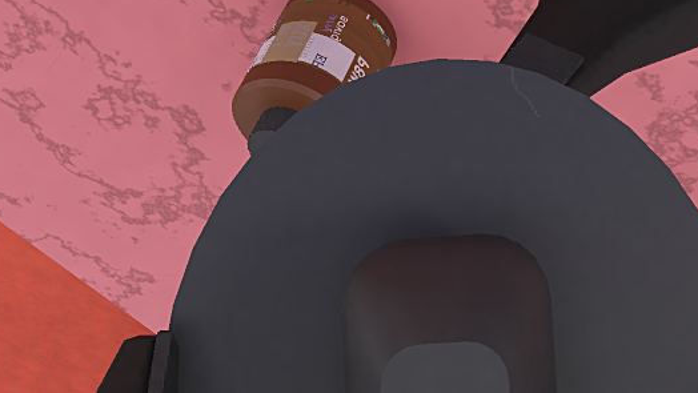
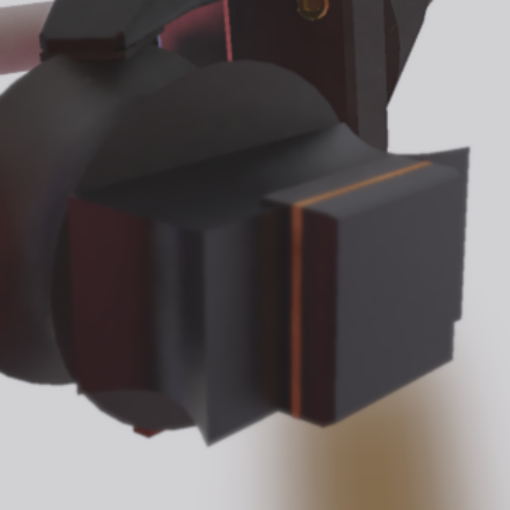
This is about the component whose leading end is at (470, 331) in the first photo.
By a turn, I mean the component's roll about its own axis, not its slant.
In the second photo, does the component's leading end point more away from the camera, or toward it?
toward
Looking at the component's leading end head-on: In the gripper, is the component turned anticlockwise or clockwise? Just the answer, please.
clockwise
